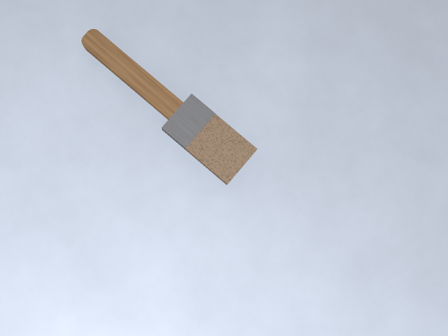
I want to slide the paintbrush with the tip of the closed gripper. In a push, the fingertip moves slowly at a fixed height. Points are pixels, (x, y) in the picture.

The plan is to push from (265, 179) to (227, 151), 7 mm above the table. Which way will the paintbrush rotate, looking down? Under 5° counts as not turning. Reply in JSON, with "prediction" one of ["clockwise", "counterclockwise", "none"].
{"prediction": "none"}
